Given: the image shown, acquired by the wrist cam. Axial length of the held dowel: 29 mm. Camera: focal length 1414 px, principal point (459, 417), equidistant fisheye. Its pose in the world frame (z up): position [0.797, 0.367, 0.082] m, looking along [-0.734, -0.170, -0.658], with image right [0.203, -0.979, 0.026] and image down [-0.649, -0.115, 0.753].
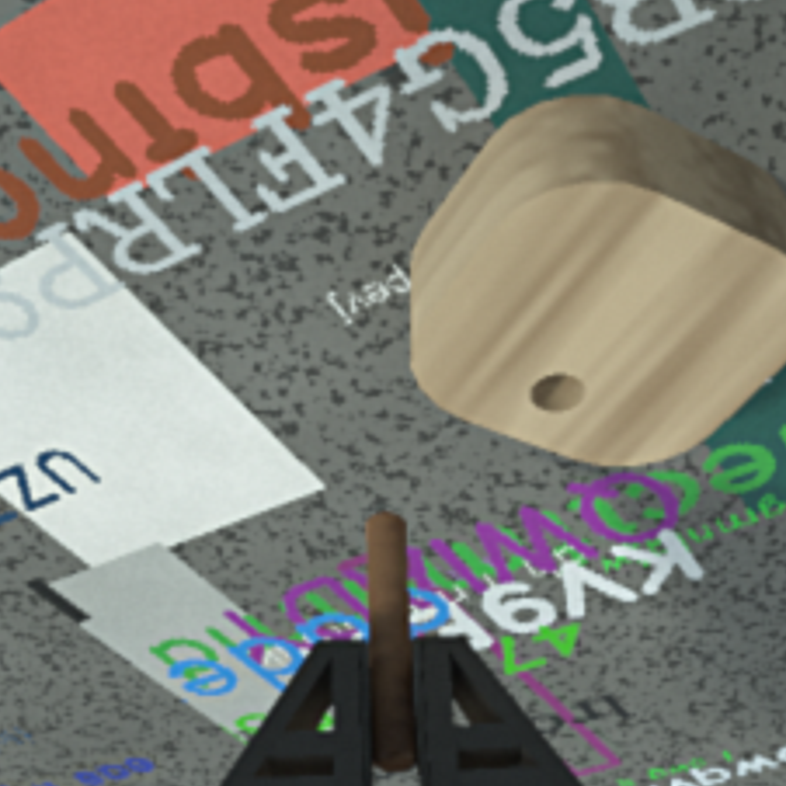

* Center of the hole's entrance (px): (557, 393)
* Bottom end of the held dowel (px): (385, 521)
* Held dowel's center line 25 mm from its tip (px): (393, 729)
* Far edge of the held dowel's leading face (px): (387, 533)
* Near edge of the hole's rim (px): (558, 374)
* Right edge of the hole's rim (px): (586, 392)
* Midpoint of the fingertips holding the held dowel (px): (390, 657)
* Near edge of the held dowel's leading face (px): (384, 510)
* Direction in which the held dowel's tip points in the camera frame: [-0.06, -0.77, 0.63]
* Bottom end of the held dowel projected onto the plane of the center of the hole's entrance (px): (386, 458)
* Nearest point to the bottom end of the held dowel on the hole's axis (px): (564, 457)
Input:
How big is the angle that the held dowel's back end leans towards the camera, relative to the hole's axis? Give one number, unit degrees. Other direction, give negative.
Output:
-2
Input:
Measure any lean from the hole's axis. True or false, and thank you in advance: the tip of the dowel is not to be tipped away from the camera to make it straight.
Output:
False
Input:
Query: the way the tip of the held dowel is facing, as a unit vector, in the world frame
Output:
[0.02, 0.04, -1.00]
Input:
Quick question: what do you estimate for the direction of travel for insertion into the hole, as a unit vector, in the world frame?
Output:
[0.00, 0.00, -1.00]
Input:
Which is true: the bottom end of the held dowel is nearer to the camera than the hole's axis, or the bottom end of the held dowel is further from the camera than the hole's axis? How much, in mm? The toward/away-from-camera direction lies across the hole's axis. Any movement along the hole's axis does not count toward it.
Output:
Further, 10 mm
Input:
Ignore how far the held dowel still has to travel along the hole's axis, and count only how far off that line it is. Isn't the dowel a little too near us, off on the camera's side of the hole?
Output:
No
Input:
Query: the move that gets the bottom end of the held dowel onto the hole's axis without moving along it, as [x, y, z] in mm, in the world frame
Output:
[13.8, -16.2, 0.0]
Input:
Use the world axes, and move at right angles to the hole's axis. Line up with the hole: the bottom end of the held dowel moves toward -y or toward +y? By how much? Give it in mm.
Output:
-y, 16 mm
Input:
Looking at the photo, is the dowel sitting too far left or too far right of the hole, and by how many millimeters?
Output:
Too far left, 19 mm
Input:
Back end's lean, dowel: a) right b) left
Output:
a
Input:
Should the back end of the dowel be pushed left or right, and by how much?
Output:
Left, 2°
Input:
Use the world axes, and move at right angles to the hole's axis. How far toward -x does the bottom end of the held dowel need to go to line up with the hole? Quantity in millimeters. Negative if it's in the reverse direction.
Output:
-14
